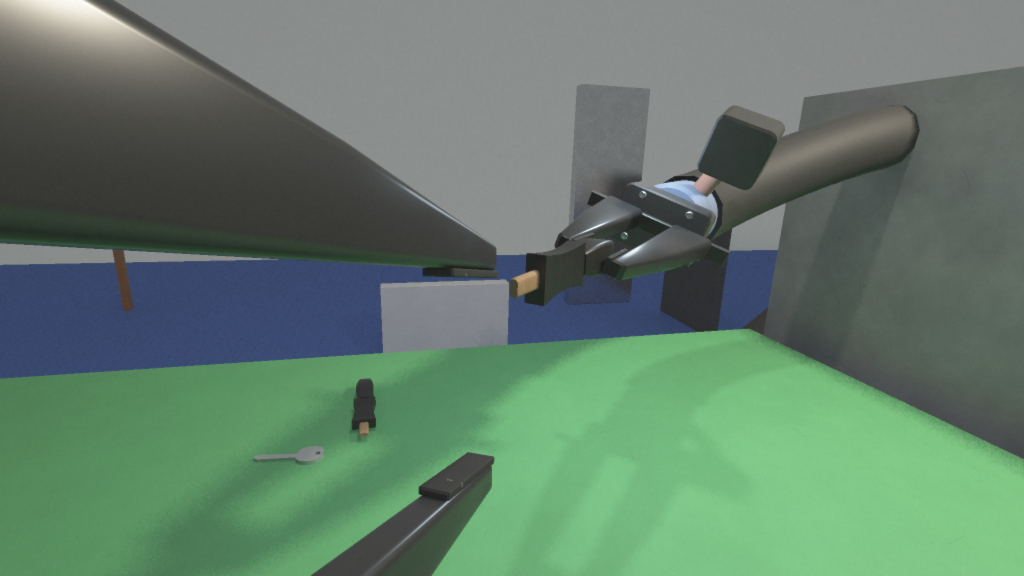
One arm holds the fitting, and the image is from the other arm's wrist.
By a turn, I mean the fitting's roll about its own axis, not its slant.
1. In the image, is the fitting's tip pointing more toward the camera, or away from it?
toward
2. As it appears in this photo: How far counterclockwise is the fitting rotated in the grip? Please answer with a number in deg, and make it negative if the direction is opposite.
19.4
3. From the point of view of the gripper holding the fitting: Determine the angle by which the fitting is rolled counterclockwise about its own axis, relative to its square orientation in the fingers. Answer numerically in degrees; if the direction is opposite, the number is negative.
-19.4
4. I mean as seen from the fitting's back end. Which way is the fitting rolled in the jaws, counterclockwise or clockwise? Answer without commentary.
clockwise
